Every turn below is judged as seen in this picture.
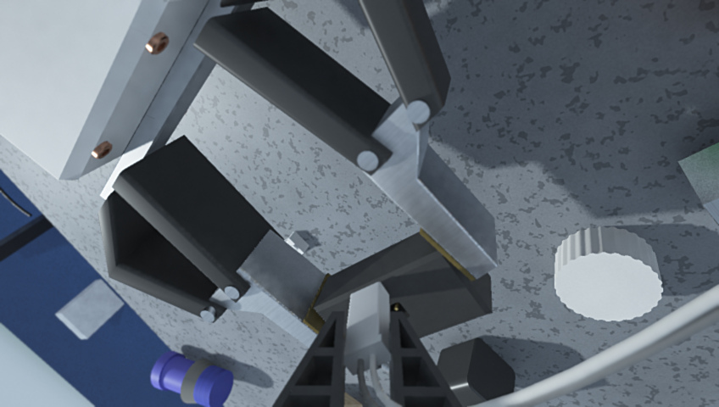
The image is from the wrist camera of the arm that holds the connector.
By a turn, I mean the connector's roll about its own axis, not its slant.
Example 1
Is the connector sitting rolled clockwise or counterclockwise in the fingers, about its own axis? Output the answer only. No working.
Counterclockwise

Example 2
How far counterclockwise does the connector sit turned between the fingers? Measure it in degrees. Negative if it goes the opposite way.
30
